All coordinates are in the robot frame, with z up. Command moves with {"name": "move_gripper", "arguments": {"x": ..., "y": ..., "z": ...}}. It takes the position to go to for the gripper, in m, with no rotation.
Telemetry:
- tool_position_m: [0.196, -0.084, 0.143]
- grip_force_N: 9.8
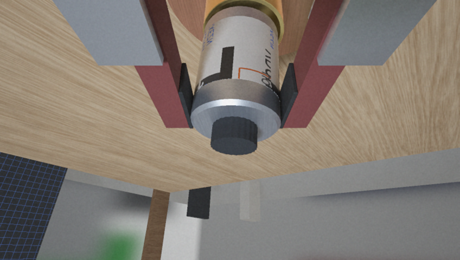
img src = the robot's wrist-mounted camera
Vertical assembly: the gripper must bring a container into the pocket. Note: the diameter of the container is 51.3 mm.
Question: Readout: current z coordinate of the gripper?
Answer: 0.143 m
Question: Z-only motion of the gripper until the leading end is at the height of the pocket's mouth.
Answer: {"name": "move_gripper", "arguments": {"x": 0.196, "y": -0.084, "z": 0.139}}
